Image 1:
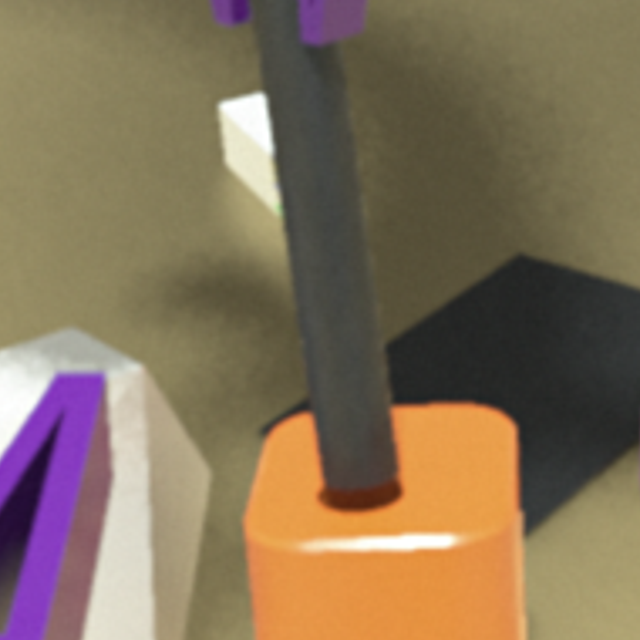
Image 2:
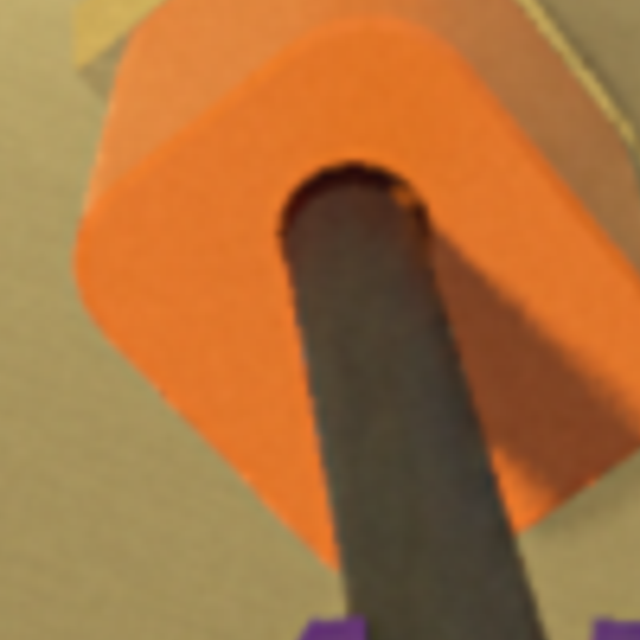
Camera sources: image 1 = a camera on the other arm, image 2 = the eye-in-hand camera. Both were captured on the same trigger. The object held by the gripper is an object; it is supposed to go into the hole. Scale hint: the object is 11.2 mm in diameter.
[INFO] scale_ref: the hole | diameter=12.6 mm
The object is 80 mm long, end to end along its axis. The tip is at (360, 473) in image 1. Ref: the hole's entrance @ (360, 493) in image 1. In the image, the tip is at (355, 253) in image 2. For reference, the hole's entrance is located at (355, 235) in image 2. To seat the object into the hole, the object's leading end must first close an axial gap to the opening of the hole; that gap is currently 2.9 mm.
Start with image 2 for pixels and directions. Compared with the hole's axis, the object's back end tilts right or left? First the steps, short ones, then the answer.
Tip at (355, 253)
50 mm back along its center line: (432, 571)
If it were straight, that would be at (359, 570)
The difference has a component of 73.1 px right
At about 16.38 px/mm, that's 73.1 / 16.38 = 4.5 mm
Its back end leans asin(4.5 / 50) = 5° that way, so its tip points left
So: right

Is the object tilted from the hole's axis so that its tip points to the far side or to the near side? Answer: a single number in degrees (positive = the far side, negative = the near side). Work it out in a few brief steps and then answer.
Tip at (355, 253)
50 mm back along its center line: (432, 571)
If it were straight, that would be at (359, 570)
The difference has a component of 2.9 px to the far side
At about 14.12 px/mm, that's 2.9 / 14.12 = 0.2 mm
Its back end leans asin(0.2 / 50) = 0° that way
So: 0
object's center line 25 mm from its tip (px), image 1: (336, 303)
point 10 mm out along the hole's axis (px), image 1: (355, 428)
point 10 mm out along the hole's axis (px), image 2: (355, 284)
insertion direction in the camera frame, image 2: [-0.08, -0.50, 0.86]
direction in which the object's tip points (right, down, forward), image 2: [-0.17, -0.51, 0.85]
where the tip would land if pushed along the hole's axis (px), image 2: (355, 239)
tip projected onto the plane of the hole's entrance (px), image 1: (362, 492)
